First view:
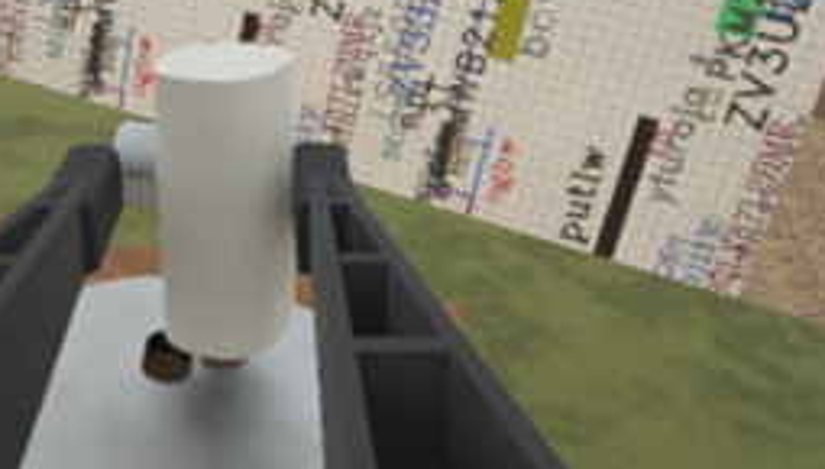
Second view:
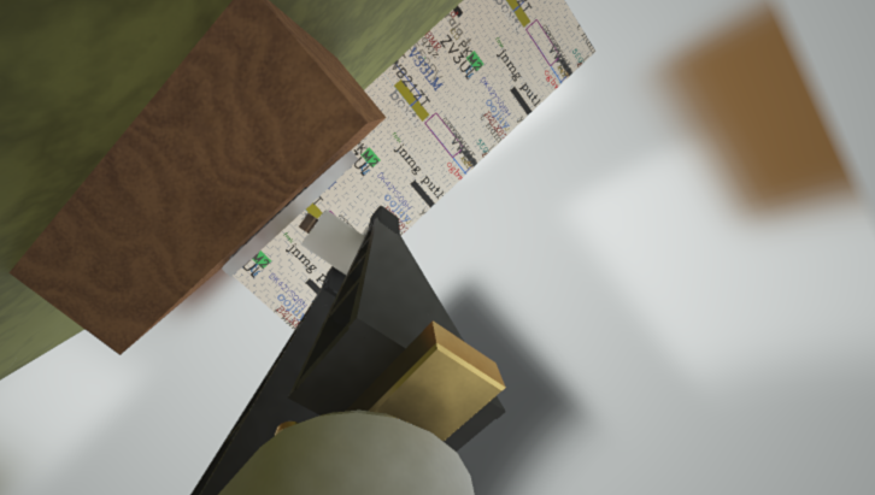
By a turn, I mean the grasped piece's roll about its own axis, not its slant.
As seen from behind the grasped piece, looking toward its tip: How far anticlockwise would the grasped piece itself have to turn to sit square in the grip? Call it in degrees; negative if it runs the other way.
+20
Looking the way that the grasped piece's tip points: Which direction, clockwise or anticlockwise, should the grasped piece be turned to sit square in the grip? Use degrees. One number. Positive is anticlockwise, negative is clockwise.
+20
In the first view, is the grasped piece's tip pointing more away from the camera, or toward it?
away
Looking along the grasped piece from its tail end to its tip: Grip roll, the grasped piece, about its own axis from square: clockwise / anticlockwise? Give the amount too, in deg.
clockwise, 20°
